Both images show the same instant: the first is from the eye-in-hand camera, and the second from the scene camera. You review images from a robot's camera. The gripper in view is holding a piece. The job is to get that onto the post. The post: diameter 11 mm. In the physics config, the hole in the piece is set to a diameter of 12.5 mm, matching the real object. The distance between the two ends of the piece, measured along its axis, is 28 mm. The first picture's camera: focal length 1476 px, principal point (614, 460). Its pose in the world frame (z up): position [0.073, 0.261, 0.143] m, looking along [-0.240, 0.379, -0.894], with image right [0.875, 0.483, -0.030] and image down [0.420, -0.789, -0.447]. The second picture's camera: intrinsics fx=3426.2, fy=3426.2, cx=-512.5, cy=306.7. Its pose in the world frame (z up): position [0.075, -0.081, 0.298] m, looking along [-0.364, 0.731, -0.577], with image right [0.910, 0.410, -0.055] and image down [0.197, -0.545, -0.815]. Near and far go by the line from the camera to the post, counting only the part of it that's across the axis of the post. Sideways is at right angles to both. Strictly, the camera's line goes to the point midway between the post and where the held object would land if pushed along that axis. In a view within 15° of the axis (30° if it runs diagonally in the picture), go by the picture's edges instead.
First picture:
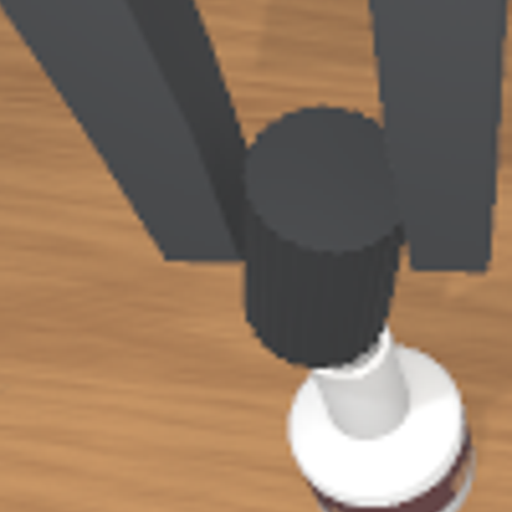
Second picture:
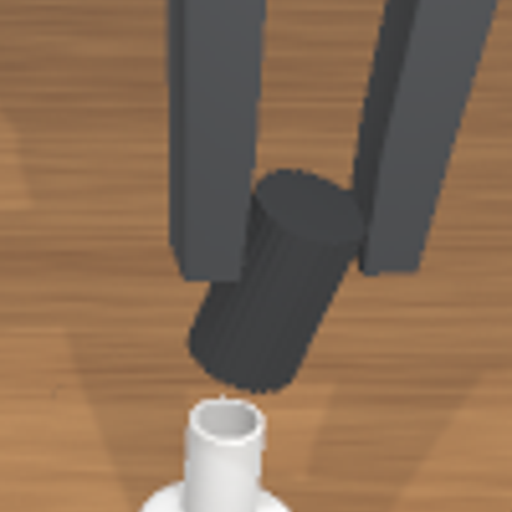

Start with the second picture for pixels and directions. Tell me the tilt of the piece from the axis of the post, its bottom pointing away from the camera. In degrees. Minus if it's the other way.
+1

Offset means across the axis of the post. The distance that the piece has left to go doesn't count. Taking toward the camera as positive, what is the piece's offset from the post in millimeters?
4.0 mm
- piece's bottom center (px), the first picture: (317, 304)
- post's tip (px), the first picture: (346, 340)
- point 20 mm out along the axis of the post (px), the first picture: (311, 247)
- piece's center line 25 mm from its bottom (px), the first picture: (328, 194)
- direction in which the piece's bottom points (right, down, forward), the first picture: [-0.23, 0.34, 0.91]
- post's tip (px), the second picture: (227, 419)
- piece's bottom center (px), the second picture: (241, 355)
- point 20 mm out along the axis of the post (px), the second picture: (236, 309)
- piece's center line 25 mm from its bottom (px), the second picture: (303, 223)
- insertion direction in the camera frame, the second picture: [0.05, 0.81, 0.58]
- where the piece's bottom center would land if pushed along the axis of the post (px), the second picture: (233, 436)
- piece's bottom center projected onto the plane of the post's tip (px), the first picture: (342, 369)
